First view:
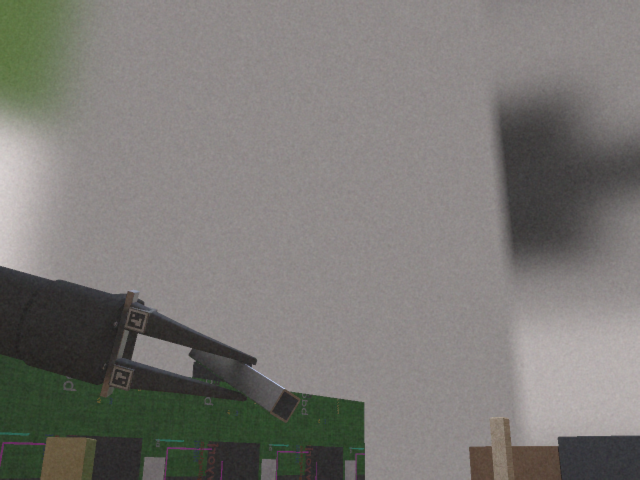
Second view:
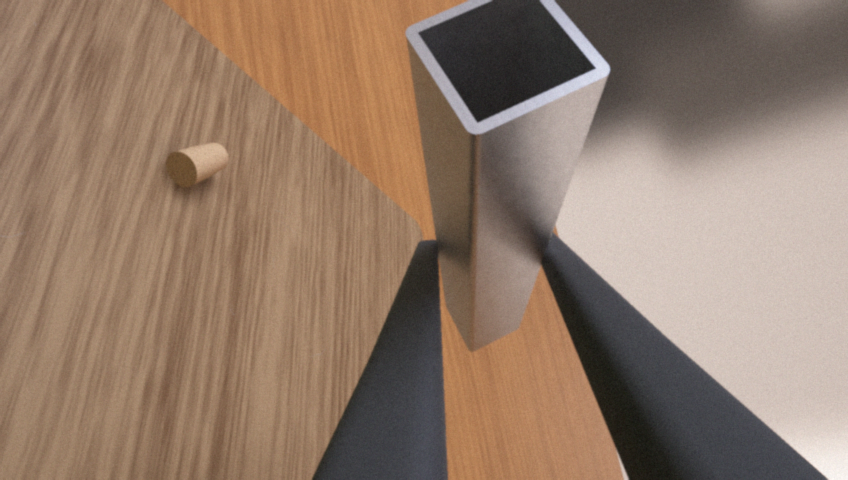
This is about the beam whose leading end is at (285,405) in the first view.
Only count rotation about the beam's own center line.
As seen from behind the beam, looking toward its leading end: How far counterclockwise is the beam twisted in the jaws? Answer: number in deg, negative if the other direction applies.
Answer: 22
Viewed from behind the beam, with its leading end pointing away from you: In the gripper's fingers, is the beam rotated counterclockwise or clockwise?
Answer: counterclockwise
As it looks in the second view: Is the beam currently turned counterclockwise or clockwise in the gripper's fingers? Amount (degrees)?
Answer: 22° counterclockwise
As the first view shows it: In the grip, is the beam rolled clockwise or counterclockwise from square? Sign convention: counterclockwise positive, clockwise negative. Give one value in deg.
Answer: -22
